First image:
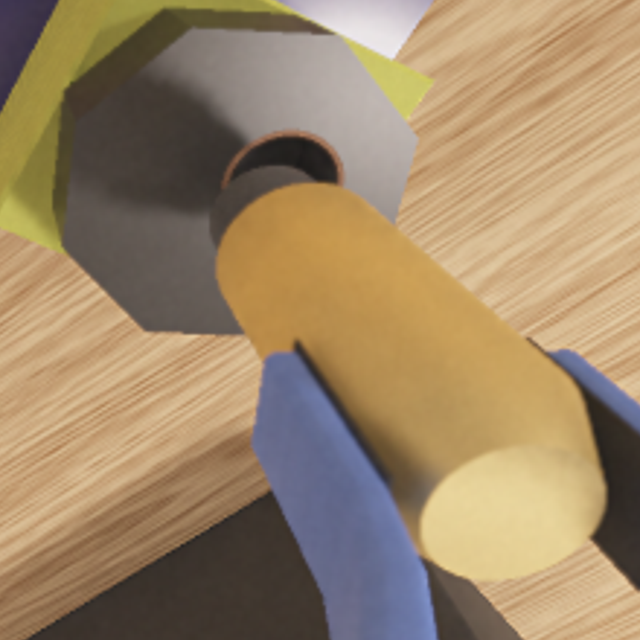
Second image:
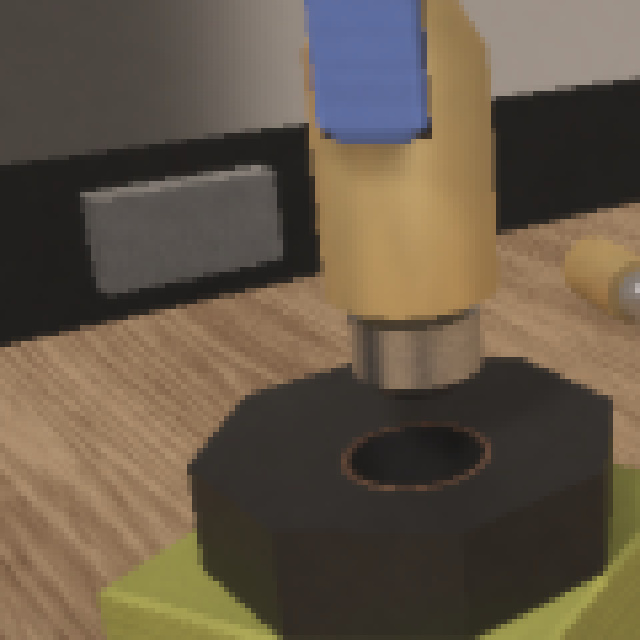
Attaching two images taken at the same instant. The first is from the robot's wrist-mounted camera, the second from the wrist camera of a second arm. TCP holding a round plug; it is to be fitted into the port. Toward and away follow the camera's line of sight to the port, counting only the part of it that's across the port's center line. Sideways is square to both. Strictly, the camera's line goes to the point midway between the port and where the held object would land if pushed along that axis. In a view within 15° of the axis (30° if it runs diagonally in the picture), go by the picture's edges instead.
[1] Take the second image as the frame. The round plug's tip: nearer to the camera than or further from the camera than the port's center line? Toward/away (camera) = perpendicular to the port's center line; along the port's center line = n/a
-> Further
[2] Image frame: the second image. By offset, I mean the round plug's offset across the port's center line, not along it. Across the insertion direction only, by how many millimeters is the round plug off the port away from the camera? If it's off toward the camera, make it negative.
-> +6.9 mm
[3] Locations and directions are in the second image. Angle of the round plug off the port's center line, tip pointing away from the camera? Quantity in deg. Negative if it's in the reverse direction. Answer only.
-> 0.0
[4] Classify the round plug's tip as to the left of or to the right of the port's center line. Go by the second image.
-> Right
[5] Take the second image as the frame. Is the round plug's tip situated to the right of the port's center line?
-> Yes
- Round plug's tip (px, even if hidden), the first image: [260, 210]
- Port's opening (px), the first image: [282, 186]
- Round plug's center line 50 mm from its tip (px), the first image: [481, 478]
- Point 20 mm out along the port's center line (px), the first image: [343, 249]
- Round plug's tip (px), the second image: [419, 381]
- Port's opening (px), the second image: [417, 454]
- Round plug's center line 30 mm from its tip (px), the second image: [405, 176]
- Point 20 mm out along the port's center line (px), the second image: [407, 321]
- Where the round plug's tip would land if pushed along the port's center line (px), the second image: [423, 432]
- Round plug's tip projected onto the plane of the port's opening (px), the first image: [241, 187]
